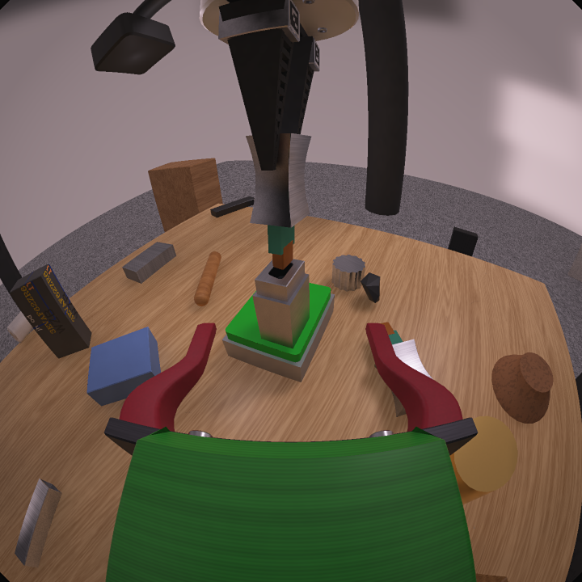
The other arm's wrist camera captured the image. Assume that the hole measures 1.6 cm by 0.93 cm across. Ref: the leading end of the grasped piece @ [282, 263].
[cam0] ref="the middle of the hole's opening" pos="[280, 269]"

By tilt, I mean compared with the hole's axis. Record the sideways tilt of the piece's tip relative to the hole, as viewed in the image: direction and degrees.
Left, 3°

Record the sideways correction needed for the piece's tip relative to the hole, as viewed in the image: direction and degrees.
Right, 3°
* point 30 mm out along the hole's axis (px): [275, 220]
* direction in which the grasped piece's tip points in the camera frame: [0.00, 0.84, 0.54]
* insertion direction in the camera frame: [0.05, 0.77, 0.63]

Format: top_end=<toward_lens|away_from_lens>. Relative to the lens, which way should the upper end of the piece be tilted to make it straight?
top_end=toward_lens
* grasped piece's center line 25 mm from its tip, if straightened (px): [279, 223]
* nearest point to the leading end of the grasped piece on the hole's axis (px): [280, 267]
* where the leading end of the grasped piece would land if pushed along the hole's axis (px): [282, 265]
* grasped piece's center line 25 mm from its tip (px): [281, 221]

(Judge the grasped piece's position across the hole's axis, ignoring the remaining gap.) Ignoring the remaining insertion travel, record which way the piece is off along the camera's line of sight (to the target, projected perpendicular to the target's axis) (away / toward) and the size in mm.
Away, 4.2 mm

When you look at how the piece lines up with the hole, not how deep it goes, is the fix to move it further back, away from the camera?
No
